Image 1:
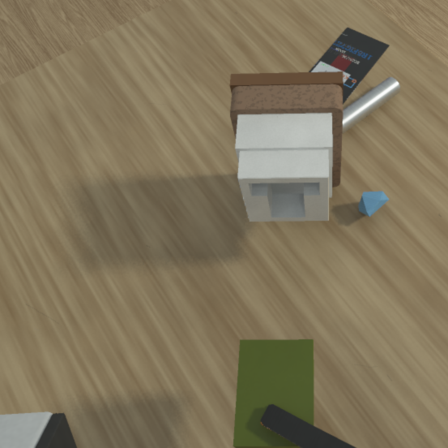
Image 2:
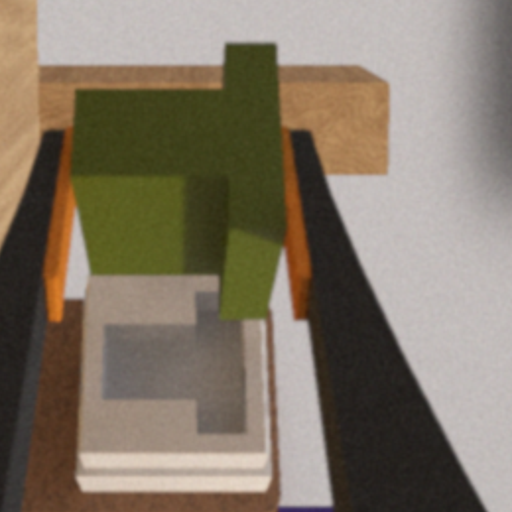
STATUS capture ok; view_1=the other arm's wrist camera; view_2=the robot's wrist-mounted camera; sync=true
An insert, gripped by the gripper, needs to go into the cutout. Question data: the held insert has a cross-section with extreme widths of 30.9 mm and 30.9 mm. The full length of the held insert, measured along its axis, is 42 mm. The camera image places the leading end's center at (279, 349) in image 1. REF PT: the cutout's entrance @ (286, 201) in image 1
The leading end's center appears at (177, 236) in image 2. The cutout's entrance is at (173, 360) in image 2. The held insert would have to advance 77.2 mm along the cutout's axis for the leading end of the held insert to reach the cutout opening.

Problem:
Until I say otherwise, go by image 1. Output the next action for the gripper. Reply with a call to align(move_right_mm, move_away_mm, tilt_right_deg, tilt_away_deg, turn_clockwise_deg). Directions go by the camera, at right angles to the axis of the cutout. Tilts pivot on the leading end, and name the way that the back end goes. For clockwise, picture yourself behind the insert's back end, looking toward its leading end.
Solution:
align(1.2, 0.7, 0, 0, 0)
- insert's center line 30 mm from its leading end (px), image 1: (277, 420)
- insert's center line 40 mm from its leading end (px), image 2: (177, 135)
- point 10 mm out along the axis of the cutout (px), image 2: (173, 349)
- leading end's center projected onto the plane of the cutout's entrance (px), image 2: (177, 355)
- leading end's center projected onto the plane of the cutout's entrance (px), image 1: (283, 200)
